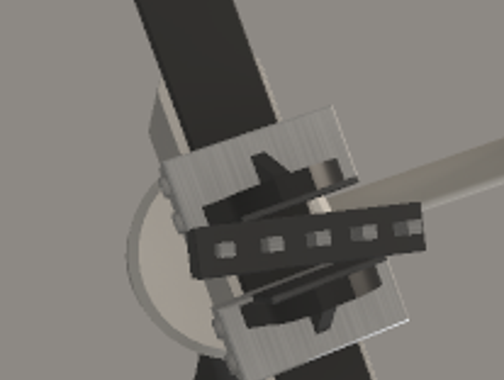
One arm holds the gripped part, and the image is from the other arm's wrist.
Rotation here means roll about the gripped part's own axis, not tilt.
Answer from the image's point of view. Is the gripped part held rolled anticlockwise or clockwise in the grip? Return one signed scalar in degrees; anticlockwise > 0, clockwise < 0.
-13
